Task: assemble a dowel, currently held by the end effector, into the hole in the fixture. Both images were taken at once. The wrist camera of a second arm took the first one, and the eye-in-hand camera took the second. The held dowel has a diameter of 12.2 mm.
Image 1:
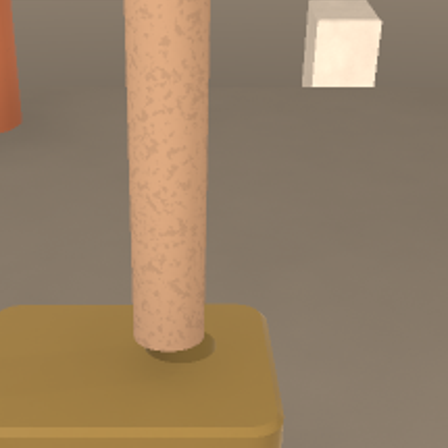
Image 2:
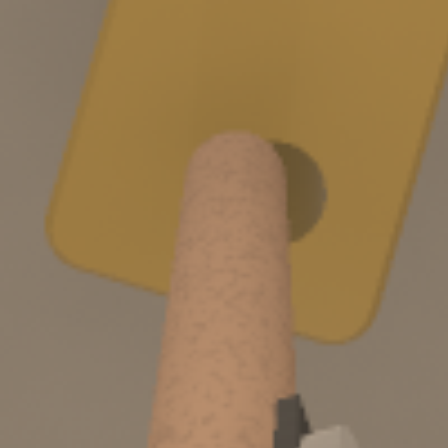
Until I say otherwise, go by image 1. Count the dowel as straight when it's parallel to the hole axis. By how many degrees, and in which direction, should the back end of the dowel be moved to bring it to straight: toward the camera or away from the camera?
3°, toward the camera
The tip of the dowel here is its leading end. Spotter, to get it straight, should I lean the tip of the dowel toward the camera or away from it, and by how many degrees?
Away from the camera, 3°
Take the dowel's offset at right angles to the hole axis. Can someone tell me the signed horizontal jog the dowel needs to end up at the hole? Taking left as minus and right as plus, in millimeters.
+2.0 mm
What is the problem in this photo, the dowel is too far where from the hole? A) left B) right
A
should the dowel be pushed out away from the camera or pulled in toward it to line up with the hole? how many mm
pushed out away from the camera, 5.3 mm
